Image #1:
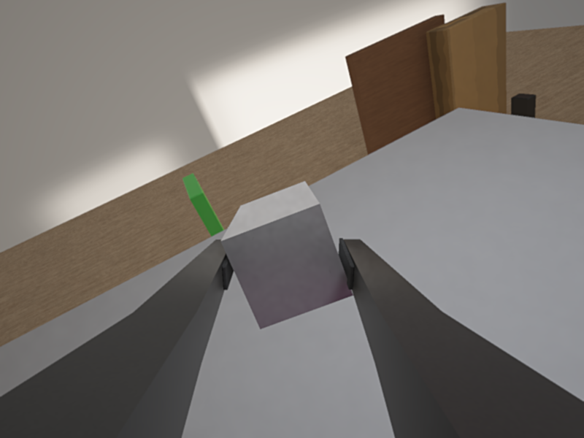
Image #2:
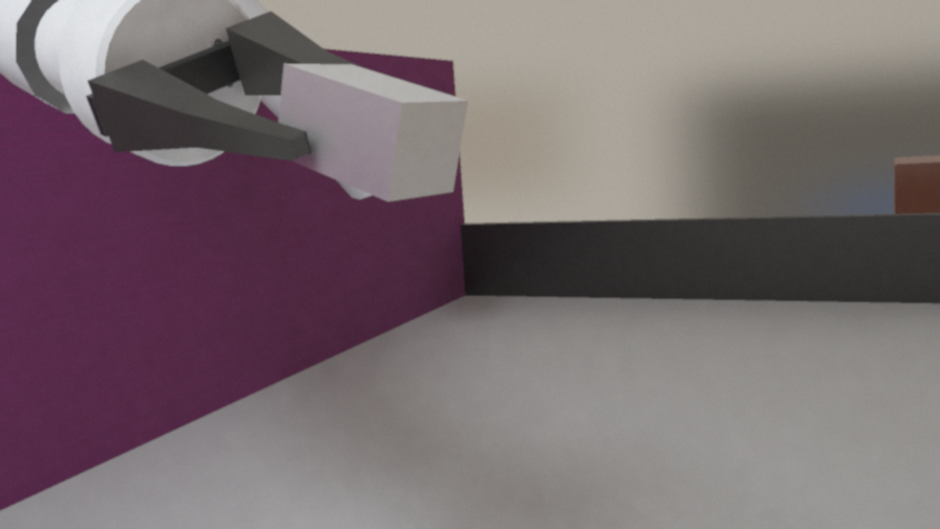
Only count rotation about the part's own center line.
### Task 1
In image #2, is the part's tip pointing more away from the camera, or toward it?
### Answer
toward
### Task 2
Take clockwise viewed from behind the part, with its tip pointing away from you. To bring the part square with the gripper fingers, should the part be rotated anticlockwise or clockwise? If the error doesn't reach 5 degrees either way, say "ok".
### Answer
clockwise
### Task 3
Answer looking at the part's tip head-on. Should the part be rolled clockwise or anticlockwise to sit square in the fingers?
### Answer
anticlockwise
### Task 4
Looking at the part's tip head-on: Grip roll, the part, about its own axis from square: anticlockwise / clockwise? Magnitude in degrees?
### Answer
clockwise, 21 degrees
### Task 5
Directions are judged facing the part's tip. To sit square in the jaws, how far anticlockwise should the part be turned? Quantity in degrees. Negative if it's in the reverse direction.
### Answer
21
